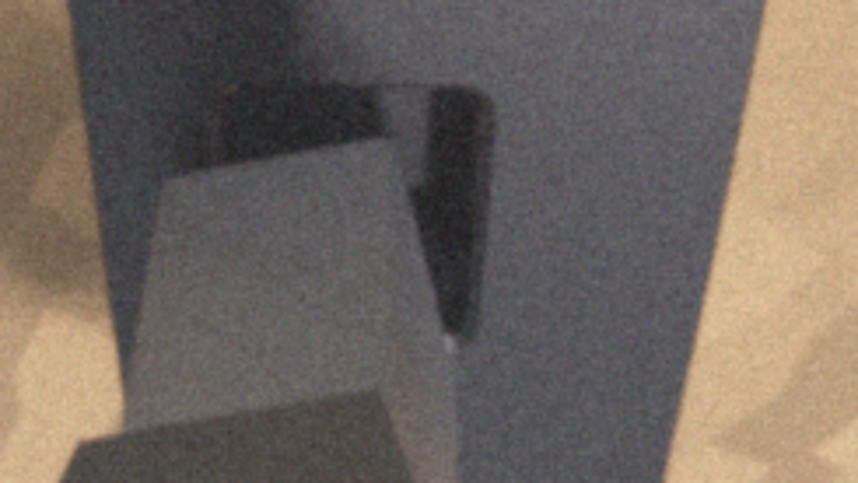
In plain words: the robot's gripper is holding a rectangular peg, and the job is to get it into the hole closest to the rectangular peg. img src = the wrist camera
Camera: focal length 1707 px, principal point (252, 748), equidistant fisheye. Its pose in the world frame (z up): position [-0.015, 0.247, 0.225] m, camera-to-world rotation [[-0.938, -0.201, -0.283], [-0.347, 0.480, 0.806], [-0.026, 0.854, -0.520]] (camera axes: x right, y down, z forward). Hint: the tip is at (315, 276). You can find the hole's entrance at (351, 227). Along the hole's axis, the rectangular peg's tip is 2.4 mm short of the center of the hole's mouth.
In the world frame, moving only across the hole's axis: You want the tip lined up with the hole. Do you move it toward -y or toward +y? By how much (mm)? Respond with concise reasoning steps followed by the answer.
Move to the right ≈ 2.7 mm, along [-0.92, -0.38, 0.00]
Move away from the viewer ≈ -2.9 mm, along [-0.38, 0.92, 0.00]
y: 2.7 × -0.38 + -2.9 × 0.92 = -3.7 mm
So: -y, 3.7 mm
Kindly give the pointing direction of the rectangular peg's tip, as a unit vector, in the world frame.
[-0.07, 0.08, -0.99]
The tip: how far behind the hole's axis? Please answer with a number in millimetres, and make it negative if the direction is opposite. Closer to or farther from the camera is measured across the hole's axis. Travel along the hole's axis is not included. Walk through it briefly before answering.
Tip at (315, 276), hole at (351, 227)
Gap along the axis ≈ 2.4 mm
Pushed straight in, it lands at (315, 255)
Its miss has a component of 27.9 px away from the viewer
Scale that way ≈ 9.71 px/mm
Offset = 27.9 / 9.71 = 2.9 mm
So: 2.9
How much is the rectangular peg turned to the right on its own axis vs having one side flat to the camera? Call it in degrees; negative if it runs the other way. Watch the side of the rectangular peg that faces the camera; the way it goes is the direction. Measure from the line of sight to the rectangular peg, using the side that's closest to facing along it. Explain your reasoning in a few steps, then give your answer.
Across its tip, its midline runs from (220, 293) to (412, 260)
Square to the camera, that would run from (216, 271) to (413, 282)
So it's rolled about 16° to the left
So: -16
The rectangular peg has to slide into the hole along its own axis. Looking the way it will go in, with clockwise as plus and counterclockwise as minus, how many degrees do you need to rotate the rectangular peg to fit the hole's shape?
+13°
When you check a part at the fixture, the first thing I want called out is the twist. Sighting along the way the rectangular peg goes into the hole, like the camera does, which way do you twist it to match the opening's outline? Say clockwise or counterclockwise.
clockwise
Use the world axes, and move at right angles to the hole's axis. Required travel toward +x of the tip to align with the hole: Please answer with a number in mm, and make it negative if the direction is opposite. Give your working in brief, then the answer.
Move to the right ≈ 2.7 mm, along [-0.92, -0.38, 0.00]
Move away from the viewer ≈ -2.9 mm, along [-0.38, 0.92, 0.00]
x: 2.7 × -0.92 + -2.9 × -0.38 = -1.4 mm
So: -1.4
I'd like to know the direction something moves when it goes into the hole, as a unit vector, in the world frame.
[0.00, 0.00, -1.00]
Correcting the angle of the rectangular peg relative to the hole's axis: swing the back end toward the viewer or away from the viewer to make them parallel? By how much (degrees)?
Away, 6 deg
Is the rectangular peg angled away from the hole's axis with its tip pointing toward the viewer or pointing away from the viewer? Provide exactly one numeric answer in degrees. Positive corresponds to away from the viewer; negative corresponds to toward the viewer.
6
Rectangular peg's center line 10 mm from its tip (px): (310, 360)
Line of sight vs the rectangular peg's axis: 37 deg
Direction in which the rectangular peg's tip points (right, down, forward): [0.06, -0.80, 0.60]
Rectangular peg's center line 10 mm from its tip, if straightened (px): (314, 370)
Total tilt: 6 deg
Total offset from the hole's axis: 4.0 mm
